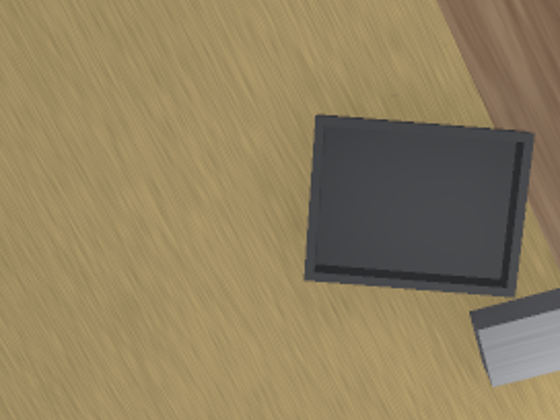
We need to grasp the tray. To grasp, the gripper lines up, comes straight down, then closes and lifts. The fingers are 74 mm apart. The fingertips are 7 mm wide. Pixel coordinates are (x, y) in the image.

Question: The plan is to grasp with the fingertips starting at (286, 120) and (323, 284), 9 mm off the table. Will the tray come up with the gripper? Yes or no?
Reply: No
